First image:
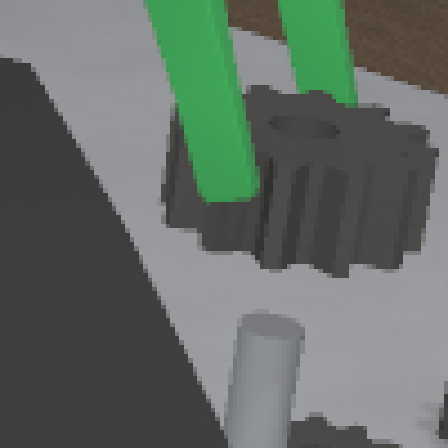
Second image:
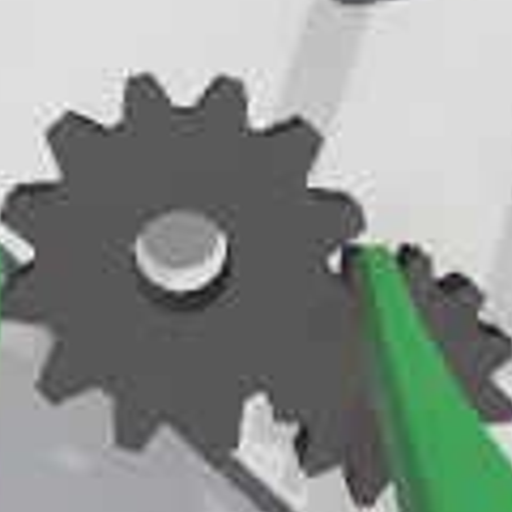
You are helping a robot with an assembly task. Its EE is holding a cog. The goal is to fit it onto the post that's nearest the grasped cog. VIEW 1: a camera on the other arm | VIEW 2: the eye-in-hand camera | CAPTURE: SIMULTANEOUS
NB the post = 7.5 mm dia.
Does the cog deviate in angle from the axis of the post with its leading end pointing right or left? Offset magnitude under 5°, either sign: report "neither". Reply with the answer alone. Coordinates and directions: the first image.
neither
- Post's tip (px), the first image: [272, 325]
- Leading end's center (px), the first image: [288, 225]
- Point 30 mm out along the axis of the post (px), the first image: [310, 83]
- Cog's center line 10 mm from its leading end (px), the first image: [301, 143]
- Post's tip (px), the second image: [179, 228]
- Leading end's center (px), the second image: [180, 244]
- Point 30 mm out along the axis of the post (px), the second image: [181, 272]
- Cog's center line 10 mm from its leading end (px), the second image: [181, 259]
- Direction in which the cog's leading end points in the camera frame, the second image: [0.00, 0.12, 0.99]
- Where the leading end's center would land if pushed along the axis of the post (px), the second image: [179, 227]
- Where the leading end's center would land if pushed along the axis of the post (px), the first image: [272, 325]
